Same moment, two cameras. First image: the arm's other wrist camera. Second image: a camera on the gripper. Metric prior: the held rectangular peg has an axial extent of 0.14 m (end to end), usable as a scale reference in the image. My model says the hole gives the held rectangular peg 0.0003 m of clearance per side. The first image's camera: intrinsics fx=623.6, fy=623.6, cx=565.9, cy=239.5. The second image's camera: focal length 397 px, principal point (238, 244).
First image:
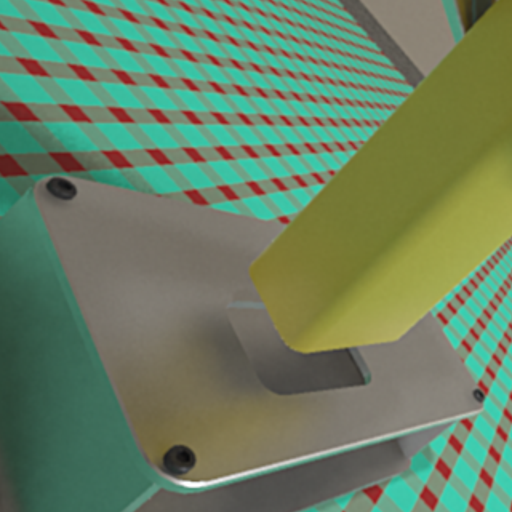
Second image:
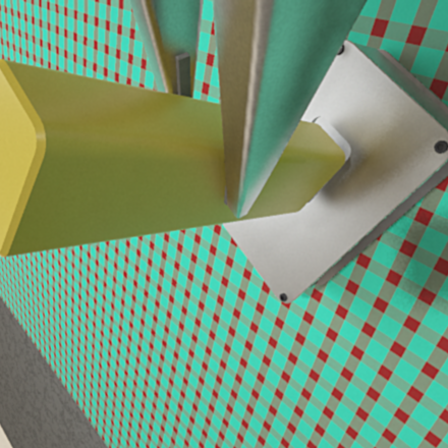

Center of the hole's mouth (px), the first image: (305, 345)
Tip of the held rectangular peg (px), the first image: (328, 306)
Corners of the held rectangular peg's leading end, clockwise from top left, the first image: (245, 267), (358, 270), (398, 338), (289, 353)
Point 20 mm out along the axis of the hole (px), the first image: (360, 298)
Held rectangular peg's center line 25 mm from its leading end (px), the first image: (390, 245)
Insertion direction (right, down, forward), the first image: [-0.76, 0.63, 0.16]
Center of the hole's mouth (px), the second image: (311, 161)
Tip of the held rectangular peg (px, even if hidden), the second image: (304, 169)
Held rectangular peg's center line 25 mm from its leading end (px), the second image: (277, 168)
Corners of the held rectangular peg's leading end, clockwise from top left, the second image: (314, 122), (347, 158), (295, 213), (267, 178)
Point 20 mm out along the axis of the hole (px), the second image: (289, 165)
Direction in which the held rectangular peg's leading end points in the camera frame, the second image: [0.62, -0.14, 0.77]
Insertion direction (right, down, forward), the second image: [0.68, -0.23, 0.70]
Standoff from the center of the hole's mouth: 11 mm
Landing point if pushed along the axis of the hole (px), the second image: (317, 167)
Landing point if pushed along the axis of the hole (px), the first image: (298, 332)

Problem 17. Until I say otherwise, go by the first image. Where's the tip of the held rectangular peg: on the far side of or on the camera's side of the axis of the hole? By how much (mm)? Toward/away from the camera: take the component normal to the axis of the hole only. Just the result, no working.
2 mm to the far side

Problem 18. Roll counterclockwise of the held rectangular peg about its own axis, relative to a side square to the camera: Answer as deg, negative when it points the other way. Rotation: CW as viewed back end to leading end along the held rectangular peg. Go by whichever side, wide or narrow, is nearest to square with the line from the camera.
-30

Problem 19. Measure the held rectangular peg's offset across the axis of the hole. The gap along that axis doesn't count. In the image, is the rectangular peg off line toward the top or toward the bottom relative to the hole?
Toward the top

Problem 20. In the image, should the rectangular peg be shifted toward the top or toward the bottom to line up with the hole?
Toward the bottom

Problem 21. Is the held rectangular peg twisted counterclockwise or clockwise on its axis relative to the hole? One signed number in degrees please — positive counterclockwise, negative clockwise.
0

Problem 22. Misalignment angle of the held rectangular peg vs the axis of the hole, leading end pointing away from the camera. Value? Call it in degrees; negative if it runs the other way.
7

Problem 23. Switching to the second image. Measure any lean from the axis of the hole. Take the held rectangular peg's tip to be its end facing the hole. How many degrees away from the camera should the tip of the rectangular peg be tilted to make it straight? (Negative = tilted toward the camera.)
-5°

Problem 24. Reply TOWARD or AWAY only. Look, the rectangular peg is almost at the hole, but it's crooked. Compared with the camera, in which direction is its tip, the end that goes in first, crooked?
AWAY
